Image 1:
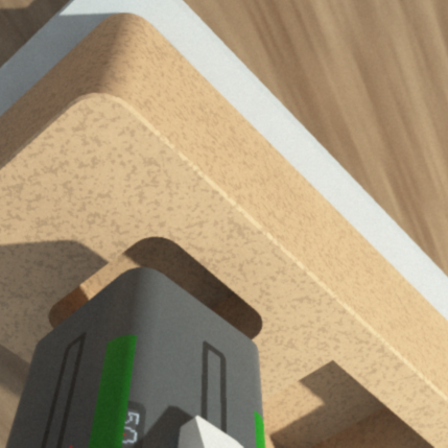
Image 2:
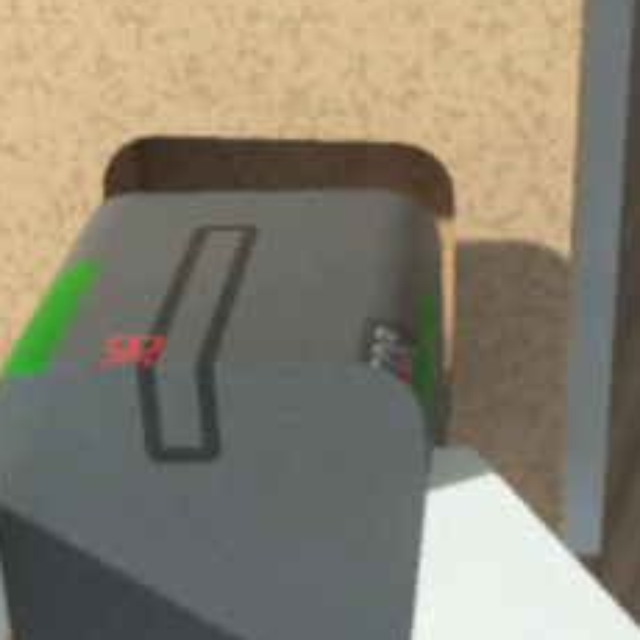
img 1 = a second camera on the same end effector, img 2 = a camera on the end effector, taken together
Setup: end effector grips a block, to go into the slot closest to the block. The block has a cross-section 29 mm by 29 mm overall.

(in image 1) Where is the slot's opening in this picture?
(156, 321)
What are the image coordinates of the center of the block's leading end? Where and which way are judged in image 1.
(147, 353)
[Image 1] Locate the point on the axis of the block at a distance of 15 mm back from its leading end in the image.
(138, 431)
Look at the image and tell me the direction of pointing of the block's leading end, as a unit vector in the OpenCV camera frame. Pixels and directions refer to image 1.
[-0.01, -0.51, 0.86]
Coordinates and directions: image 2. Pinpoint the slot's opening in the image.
(281, 303)
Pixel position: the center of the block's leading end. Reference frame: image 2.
(270, 357)
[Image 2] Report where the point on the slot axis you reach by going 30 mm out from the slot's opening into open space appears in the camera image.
(235, 467)
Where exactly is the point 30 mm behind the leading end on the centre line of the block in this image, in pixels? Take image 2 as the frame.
(218, 543)
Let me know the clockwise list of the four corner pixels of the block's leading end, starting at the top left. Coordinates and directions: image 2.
(75, 194), (440, 189), (449, 508), (114, 511)
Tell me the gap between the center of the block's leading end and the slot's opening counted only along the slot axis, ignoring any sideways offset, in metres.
0.0084 m
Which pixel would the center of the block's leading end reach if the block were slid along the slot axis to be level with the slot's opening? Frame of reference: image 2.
(281, 316)
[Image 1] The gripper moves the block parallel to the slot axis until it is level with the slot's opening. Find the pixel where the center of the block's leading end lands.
(151, 317)
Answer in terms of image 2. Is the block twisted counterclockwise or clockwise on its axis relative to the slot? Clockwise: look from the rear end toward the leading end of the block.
counterclockwise
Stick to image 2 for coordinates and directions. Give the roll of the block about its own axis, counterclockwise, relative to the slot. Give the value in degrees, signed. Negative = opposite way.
3
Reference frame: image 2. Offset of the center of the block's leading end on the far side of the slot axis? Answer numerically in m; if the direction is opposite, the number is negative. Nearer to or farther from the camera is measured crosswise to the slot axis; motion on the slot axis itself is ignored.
0.0013
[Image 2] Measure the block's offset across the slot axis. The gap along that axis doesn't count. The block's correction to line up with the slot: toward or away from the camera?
Toward
